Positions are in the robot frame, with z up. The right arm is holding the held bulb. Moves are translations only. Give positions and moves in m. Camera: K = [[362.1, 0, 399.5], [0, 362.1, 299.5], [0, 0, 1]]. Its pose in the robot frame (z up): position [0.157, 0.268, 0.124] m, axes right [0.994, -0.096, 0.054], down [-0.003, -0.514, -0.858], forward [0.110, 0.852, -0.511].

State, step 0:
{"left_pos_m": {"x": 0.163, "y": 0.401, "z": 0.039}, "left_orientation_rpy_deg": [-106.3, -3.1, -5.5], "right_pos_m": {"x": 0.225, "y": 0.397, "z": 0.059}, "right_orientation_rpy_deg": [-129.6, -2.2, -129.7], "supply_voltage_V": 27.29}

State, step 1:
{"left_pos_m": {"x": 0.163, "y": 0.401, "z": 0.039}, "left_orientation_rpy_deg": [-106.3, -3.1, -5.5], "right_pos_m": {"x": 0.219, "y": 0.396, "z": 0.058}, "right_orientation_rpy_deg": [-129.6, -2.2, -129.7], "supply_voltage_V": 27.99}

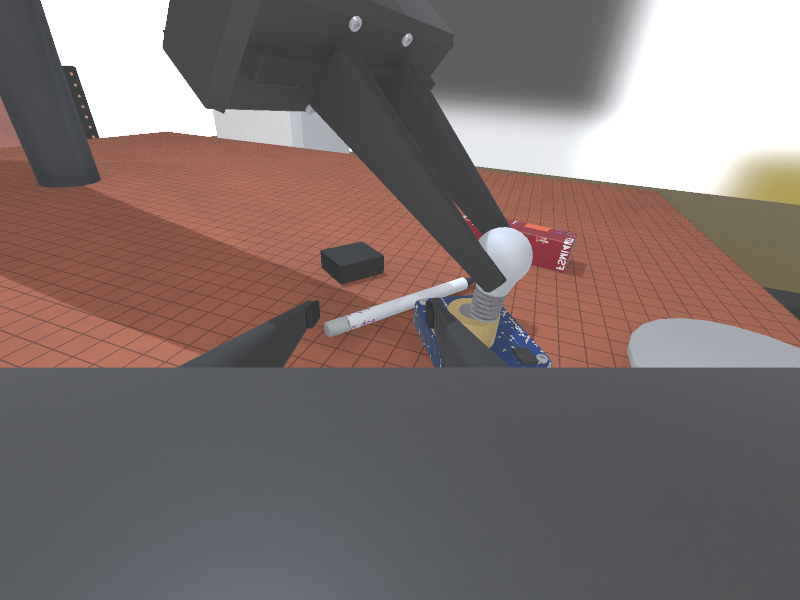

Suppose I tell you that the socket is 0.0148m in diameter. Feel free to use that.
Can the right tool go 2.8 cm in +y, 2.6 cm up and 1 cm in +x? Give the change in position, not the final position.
{"x": 0.010, "y": 0.028, "z": 0.026}
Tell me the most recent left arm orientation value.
[-106.3, -3.1, -5.5]
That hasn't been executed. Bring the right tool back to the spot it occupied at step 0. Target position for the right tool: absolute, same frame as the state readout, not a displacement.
{"x": 0.225, "y": 0.397, "z": 0.059}
